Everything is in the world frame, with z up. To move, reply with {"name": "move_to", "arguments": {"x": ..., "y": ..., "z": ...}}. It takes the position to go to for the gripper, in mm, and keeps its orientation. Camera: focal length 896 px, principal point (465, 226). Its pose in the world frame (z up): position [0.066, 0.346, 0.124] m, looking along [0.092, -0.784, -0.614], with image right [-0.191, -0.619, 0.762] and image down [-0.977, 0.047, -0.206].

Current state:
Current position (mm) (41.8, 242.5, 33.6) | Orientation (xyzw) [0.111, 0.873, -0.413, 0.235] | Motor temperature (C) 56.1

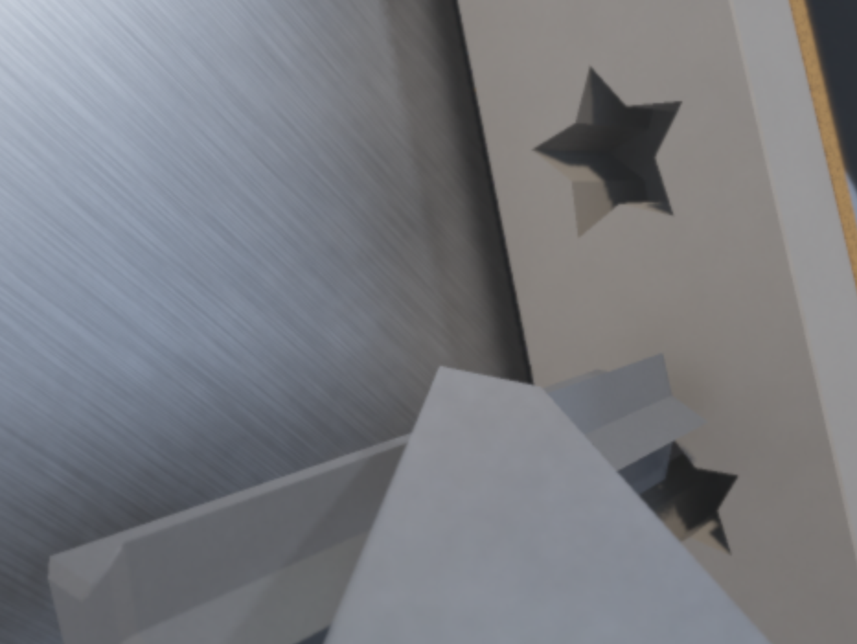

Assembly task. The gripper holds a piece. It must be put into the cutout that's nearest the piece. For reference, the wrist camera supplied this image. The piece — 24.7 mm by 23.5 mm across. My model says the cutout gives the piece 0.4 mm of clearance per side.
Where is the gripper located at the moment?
(41.8, 242.5, 33.6)
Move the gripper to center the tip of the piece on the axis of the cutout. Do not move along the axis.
{"name": "move_to", "arguments": {"x": 22.8, "y": 242.5, "z": 33.4}}
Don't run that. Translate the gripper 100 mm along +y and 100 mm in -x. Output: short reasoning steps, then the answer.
Now at (41.8, 242.5, 33.6)
Move by (-100.0, 100.0, 0.0)
x: 41.8 - 100.0 = -58.2
y: 242.5 + 100.0 = 342.5
z: 33.6 + 0.0 = 33.6
Answer: {"name": "move_to", "arguments": {"x": -58.2, "y": 342.5, "z": 33.6}}
